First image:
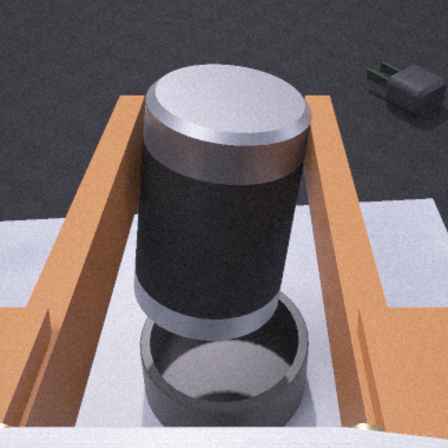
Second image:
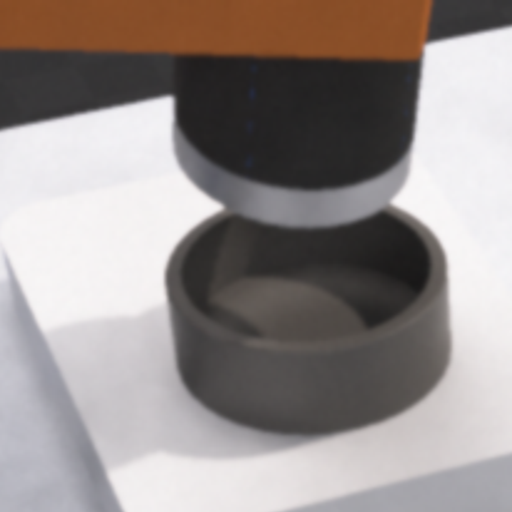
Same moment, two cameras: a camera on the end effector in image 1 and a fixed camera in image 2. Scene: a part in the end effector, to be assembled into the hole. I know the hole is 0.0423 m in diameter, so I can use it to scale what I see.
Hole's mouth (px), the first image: (224, 336)
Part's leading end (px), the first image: (206, 292)
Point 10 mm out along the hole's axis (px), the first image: (223, 312)
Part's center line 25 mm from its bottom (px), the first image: (215, 217)
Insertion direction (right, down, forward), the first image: [0.00, 0.83, 0.56]
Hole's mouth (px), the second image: (306, 267)
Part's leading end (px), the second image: (292, 159)
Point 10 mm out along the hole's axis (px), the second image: (301, 215)
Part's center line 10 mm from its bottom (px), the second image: (295, 108)
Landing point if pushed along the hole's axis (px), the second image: (301, 252)
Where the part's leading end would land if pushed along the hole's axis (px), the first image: (208, 335)
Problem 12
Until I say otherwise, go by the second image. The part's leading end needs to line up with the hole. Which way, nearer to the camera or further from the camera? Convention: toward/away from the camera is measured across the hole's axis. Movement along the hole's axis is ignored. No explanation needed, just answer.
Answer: Nearer
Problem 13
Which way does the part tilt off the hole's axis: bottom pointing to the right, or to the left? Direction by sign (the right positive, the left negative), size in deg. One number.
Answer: -8
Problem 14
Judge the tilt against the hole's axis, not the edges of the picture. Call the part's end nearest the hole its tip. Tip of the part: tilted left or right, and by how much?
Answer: Left by 8°
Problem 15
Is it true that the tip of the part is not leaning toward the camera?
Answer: Yes
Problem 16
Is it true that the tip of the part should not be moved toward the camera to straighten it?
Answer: No
